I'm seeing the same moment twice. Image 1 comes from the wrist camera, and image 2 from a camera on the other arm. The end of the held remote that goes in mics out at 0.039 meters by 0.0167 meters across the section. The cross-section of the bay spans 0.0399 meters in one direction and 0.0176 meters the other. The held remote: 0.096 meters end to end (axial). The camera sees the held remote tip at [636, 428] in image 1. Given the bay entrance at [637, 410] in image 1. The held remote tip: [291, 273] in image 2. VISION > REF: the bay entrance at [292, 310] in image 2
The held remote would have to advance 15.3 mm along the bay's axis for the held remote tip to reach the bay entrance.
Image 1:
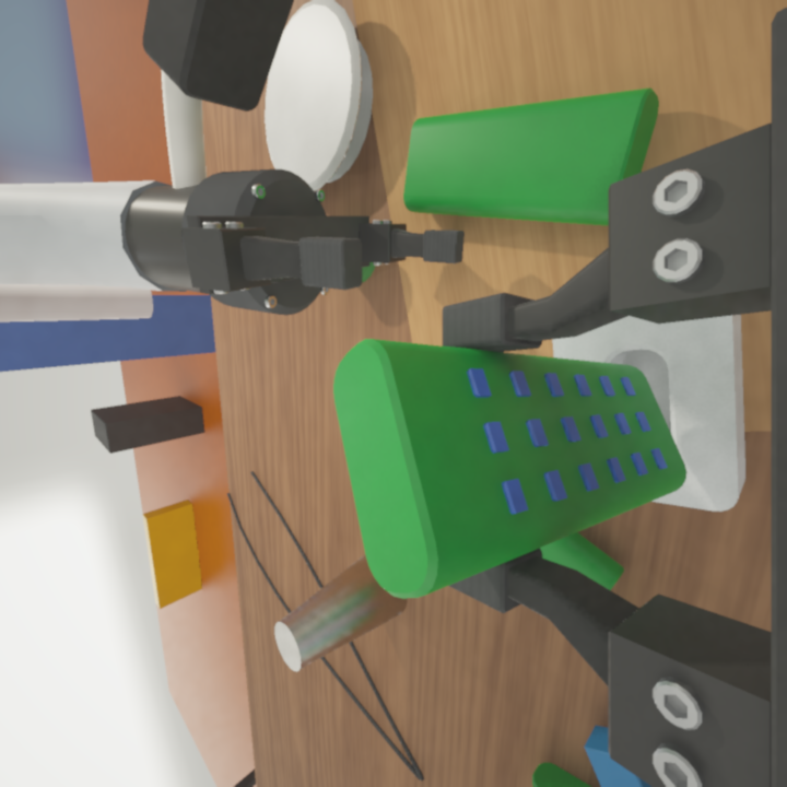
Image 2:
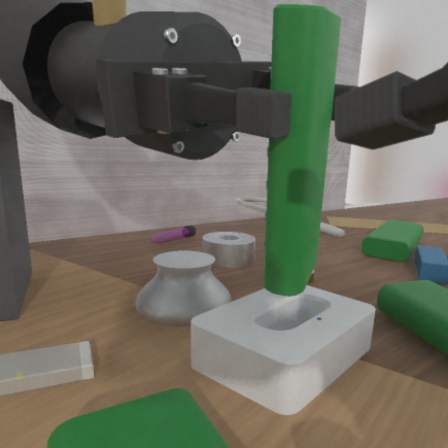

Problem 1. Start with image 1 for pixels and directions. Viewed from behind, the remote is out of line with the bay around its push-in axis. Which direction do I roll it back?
Clockwise
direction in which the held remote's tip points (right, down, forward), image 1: [0.78, 0.00, 0.62]
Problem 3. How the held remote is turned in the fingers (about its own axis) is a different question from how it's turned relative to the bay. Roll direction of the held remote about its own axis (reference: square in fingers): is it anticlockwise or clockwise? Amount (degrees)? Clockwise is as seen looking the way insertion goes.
22° anticlockwise
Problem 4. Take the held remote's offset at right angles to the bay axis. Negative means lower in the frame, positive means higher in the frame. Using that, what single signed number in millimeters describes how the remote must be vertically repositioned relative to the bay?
+1.8 mm
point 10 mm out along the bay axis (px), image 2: [294, 288]
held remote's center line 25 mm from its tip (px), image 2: [295, 218]
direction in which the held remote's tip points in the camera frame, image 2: [-0.06, 0.89, 0.46]
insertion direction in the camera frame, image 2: [-0.07, 0.96, 0.28]
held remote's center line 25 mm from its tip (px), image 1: [596, 433]
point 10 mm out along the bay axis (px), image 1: [628, 416]
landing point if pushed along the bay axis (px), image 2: [289, 306]
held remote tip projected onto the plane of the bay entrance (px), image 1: [650, 418]
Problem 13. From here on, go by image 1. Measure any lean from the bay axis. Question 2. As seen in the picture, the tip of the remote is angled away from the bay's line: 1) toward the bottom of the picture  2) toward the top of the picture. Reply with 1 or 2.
1
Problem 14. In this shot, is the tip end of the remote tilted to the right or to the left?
It's tilted to the right.
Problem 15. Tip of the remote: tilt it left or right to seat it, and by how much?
Left by 7°
